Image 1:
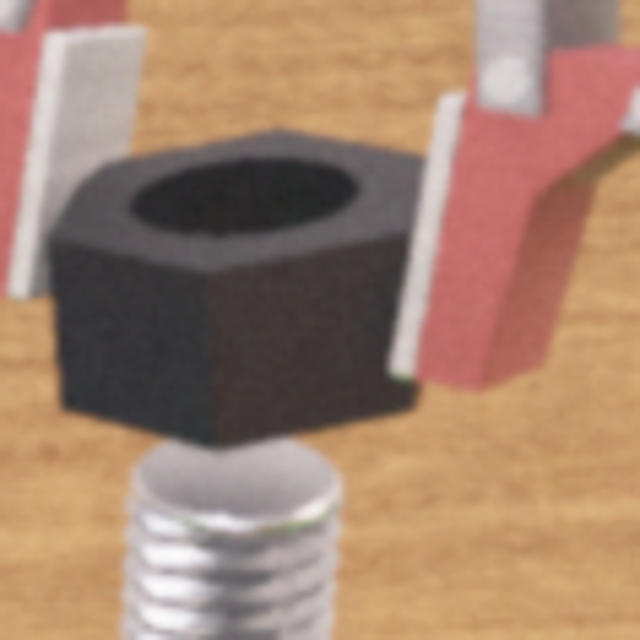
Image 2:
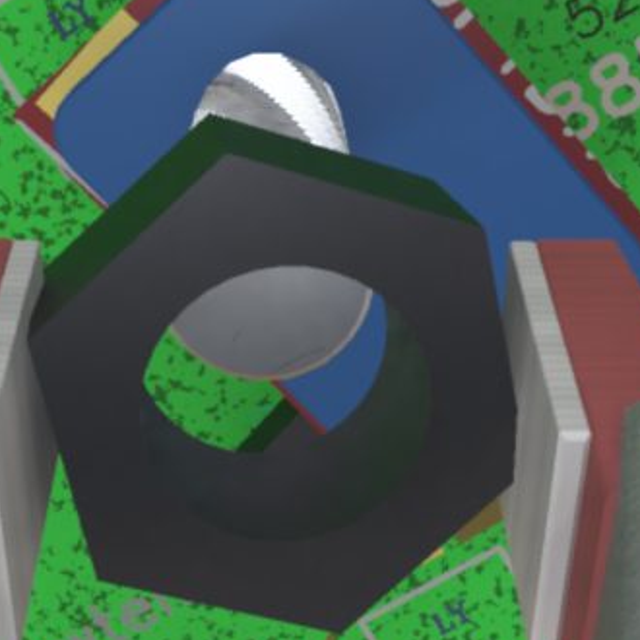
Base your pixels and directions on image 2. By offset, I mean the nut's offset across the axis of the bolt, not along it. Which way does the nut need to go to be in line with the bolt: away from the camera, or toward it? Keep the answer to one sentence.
It needs to go toward the camera.

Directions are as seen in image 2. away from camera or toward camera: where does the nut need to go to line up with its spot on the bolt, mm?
toward camera, 3 mm

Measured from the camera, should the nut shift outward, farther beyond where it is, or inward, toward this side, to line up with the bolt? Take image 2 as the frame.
Inward

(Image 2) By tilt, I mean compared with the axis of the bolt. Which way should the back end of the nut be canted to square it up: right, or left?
It should be canted left.
